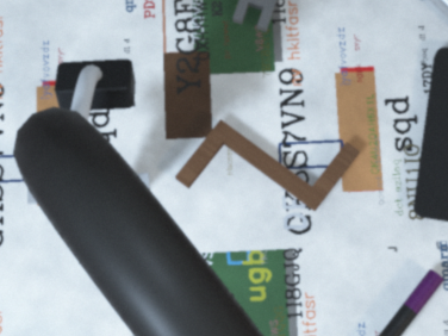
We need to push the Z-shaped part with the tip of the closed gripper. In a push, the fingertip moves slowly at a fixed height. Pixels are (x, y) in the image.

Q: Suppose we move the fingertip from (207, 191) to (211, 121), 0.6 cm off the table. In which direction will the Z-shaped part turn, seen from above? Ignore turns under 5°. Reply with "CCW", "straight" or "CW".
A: CW

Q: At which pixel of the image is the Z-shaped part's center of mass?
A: (267, 165)

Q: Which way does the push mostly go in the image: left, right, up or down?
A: up
